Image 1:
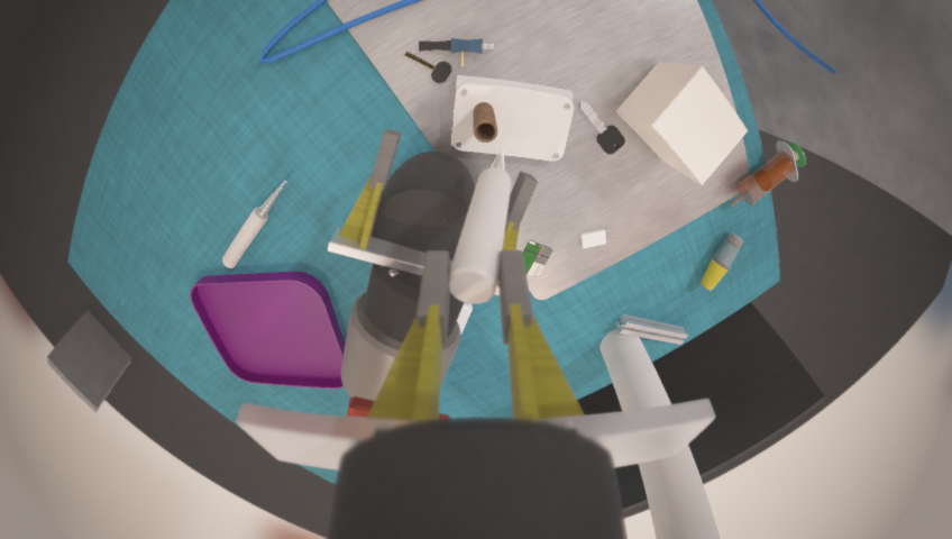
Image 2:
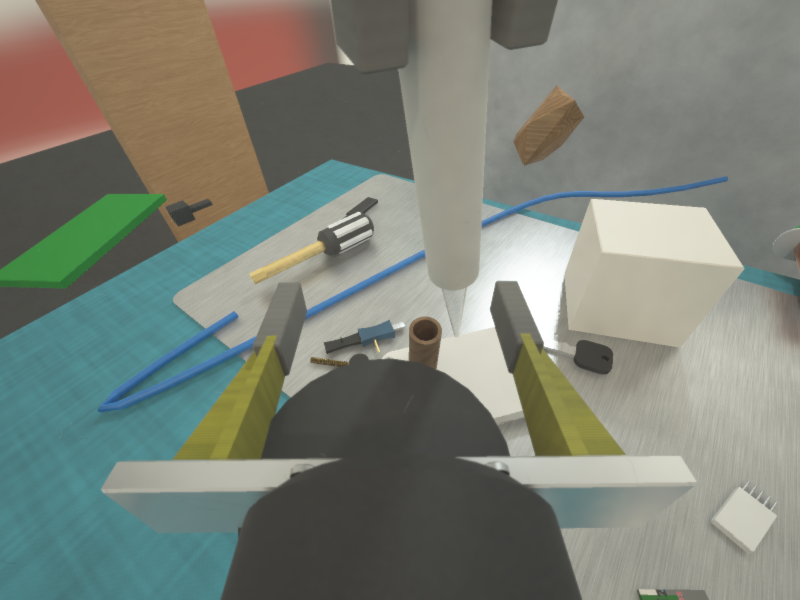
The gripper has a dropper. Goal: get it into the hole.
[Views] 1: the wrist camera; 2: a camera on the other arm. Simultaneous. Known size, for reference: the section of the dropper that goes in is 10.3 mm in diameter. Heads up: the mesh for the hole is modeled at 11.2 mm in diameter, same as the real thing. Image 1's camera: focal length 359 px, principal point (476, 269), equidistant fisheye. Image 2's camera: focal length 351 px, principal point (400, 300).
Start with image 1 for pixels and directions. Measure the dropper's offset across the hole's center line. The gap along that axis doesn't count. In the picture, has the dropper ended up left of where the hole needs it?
No

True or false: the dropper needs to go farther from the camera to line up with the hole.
False

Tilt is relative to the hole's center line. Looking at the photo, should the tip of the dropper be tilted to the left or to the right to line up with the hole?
To the left.

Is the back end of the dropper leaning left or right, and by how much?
Left, 9°
